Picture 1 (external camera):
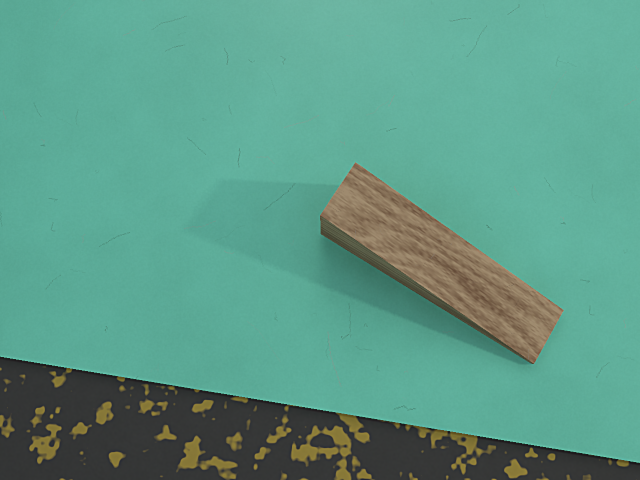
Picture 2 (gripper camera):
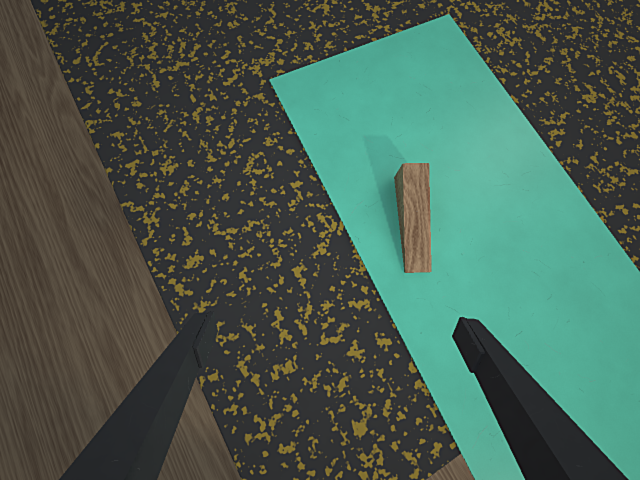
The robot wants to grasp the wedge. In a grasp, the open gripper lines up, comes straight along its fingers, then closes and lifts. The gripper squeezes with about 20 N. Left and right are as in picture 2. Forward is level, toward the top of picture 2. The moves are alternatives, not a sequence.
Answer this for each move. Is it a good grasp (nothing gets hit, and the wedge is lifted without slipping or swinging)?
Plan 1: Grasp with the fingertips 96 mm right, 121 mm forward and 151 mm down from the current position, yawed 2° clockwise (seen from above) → Yes
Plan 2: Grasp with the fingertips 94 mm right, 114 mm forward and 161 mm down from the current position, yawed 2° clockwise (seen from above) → Yes
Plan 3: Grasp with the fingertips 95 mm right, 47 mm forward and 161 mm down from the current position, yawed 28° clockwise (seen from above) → No
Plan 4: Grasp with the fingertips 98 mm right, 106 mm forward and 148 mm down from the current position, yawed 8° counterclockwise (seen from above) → Yes
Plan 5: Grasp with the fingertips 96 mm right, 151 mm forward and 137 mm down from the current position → Yes
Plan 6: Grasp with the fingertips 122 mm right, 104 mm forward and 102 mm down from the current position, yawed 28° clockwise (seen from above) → No
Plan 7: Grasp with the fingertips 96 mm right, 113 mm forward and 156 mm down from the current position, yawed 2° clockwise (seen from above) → Yes
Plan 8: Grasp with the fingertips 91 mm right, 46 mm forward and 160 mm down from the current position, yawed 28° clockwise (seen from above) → No
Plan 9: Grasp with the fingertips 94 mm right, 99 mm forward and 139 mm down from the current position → No
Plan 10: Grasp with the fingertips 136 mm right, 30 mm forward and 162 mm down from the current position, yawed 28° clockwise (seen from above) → No
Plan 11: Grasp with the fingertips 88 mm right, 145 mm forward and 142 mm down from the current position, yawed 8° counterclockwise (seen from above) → Yes
